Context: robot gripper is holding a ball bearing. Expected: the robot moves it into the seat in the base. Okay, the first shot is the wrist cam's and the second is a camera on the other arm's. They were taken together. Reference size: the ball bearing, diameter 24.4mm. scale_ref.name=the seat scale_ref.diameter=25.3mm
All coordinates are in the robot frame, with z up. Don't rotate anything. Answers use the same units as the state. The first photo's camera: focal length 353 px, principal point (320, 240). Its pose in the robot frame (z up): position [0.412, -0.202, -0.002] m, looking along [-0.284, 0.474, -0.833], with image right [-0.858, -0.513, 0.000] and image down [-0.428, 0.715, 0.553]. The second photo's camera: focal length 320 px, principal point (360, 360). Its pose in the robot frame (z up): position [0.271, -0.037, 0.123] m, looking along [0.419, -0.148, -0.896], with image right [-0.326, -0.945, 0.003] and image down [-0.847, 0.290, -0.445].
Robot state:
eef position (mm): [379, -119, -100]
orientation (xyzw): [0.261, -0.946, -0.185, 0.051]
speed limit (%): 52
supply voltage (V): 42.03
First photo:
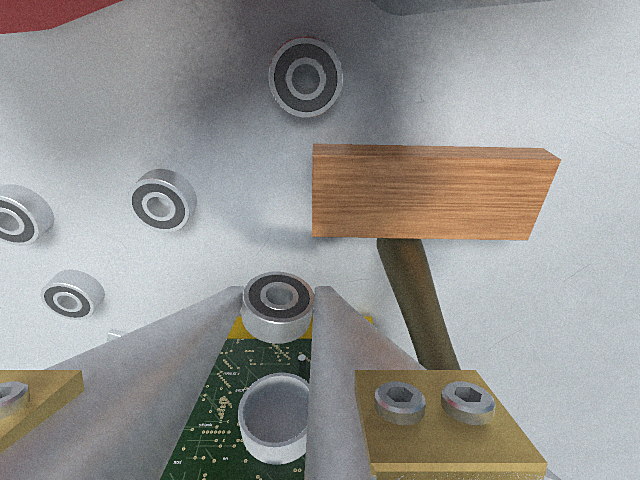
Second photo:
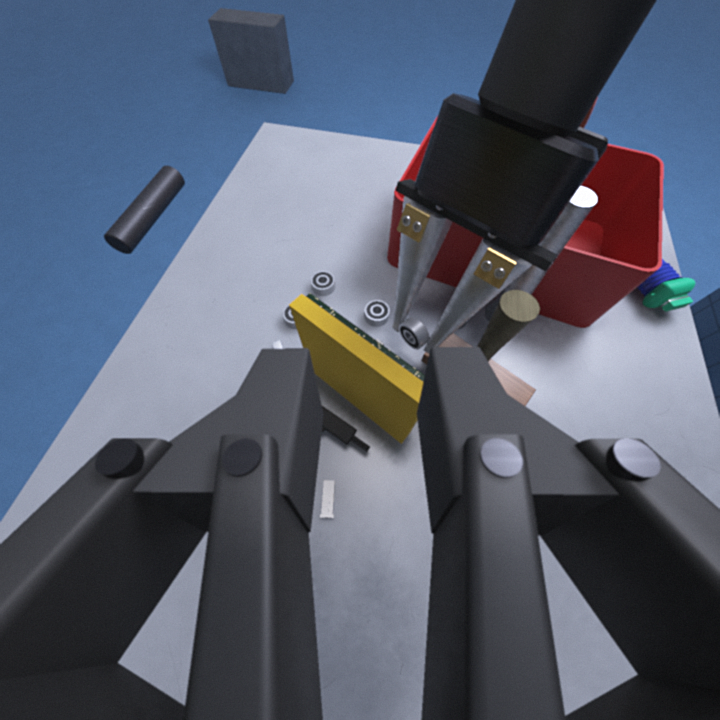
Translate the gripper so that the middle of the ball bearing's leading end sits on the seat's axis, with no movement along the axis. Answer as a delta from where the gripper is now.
[0, 0, 16]
